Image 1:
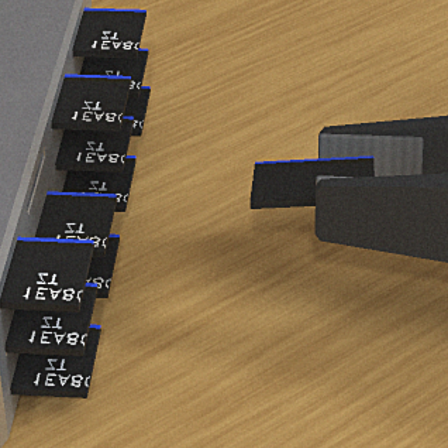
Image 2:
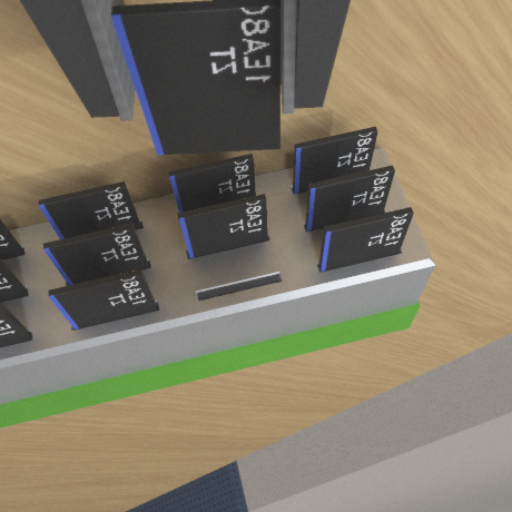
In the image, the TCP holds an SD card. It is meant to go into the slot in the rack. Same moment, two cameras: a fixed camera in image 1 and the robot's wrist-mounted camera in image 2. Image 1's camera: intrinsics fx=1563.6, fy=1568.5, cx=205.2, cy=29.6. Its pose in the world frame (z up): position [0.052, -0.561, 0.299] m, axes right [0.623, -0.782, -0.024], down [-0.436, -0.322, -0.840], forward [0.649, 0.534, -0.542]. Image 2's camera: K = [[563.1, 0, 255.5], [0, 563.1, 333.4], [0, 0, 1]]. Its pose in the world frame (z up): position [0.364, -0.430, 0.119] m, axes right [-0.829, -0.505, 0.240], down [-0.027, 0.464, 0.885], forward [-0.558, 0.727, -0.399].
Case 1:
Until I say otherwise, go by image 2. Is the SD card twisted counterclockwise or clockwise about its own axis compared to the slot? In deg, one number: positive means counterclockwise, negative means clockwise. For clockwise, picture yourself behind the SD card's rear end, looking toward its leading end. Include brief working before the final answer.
Across its leading end, its midline runs from [157, 151] to [280, 145]
Matched to the slot, that would run from [158, 162] to [278, 134]
So it's rolled about 12° clockwise
So: -12
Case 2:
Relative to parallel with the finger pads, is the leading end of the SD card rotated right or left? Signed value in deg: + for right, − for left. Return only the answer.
0
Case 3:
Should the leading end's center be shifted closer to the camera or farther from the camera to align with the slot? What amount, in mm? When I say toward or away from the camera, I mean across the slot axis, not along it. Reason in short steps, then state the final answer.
Image 2: leading end at [218, 148], slot at [239, 286]
Image 1: leading end at [252, 184], slot at [36, 180]
Let g be the gap along the axis, d the offset away from image 2's camera, and s the offset to the right in image 2
s ≈ -0.4 mm
In image 2 it looks 27.1 mm out along the axis: 0.48 g + 0.88 d = 27.1
In image 1 it looks 56.6 mm out along the axis: 0.98 g + 0.1 d - 0.16 s = 56.6
Solving: g = 57.8 mm, d = -0.7 mm
So: Farther, 0.7 mm
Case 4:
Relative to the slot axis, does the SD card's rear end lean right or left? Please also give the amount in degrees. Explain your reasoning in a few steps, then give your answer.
Leading end at [218, 148]
30 mm back along its center line: [197, 17]
If it were straight, that would be at [199, 3]
The difference has a component of 3.7 px left
At about 6.88 px/mm, that's 3.7 / 6.88 = 0.5 mm
Its rear end leans asin(0.5 / 30) = 1° that way, so its leading end points right
So: Left, 1°
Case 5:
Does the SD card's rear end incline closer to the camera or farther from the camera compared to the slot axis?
Closer
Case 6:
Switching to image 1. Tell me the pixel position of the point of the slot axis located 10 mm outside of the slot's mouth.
[73, 181]
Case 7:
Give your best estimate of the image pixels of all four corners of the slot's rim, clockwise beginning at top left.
[44, 148], [44, 156], [28, 213], [27, 205]
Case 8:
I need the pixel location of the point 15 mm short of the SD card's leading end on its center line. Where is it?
[309, 182]
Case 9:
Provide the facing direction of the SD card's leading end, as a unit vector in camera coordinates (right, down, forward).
[-0.99, 0.06, 0.11]
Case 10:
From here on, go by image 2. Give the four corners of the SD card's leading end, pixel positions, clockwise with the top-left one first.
[157, 146], [280, 140], [280, 149], [157, 155]
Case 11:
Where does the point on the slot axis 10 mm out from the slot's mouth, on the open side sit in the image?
[236, 268]
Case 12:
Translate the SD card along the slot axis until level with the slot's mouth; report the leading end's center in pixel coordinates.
[238, 288]
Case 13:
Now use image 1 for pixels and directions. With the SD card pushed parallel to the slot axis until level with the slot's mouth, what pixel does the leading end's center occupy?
[36, 176]
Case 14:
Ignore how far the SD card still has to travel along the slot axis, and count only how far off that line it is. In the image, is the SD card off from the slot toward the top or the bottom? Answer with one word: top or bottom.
top
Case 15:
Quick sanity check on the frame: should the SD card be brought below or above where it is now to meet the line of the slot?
Below
